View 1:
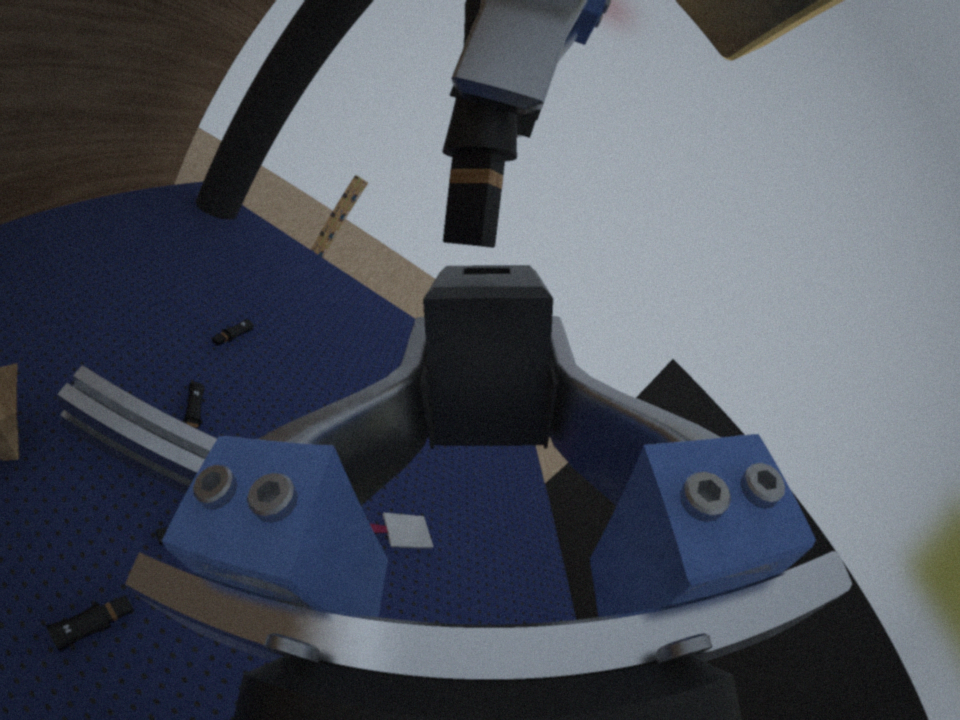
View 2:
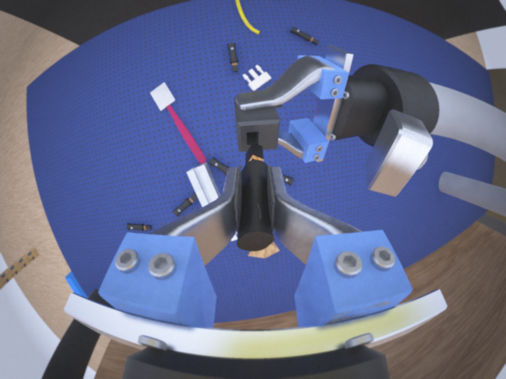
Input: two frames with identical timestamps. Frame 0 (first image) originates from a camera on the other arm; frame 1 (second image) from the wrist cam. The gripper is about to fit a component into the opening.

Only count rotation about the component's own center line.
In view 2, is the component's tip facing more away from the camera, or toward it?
Away
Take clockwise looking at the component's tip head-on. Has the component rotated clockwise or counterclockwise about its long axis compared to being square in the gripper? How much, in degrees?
Counterclockwise, 28 degrees
